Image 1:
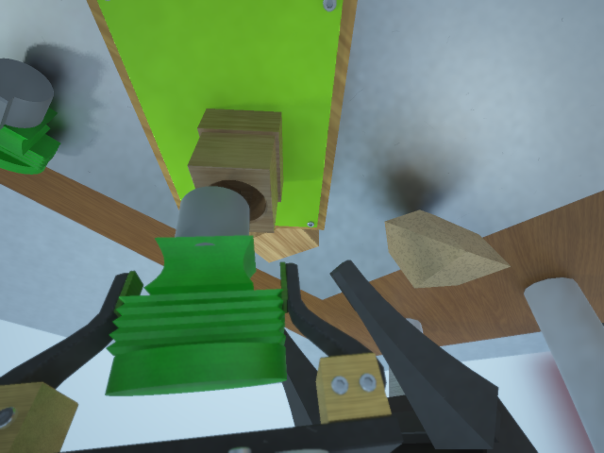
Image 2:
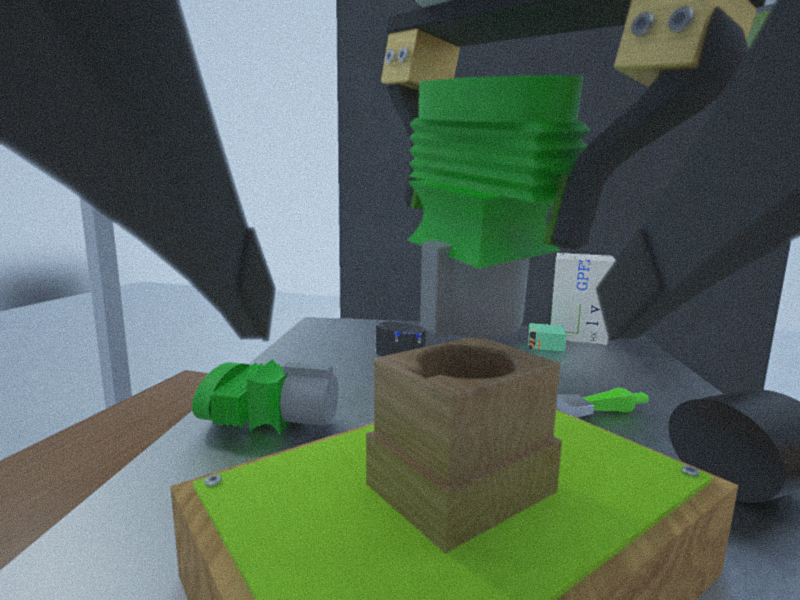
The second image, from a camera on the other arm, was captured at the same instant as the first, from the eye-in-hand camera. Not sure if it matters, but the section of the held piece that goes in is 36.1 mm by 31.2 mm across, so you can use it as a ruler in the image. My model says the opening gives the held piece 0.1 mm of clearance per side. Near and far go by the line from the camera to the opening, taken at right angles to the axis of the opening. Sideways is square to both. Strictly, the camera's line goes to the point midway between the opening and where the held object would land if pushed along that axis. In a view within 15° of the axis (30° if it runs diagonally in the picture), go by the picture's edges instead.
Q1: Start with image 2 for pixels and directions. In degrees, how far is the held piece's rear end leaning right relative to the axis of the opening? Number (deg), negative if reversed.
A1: +1
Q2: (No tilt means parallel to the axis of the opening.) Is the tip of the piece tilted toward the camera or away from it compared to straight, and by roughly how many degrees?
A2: Away from the camera, 9°
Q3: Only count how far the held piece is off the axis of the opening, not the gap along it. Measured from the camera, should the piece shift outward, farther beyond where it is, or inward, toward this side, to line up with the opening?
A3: Inward
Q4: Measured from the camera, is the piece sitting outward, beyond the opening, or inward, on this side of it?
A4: Outward
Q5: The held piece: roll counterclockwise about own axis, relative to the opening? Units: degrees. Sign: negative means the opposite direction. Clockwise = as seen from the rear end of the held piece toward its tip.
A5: -4
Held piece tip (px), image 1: [216, 206]
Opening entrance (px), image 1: [235, 204]
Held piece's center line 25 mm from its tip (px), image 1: [212, 253]
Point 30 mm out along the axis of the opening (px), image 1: [224, 251]
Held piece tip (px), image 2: [475, 319]
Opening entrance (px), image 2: [466, 360]
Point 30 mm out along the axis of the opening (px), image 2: [470, 269]
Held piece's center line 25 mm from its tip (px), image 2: [480, 249]
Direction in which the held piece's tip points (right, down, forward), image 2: [0.00, 0.93, 0.37]
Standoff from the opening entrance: 11.1 mm
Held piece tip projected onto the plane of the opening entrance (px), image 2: [474, 350]
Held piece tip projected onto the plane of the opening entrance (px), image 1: [221, 190]
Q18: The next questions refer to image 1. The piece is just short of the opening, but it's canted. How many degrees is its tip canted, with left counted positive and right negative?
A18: +9°
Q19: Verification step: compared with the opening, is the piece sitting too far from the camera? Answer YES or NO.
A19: NO
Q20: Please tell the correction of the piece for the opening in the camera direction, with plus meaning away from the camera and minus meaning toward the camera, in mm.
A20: +7.0 mm
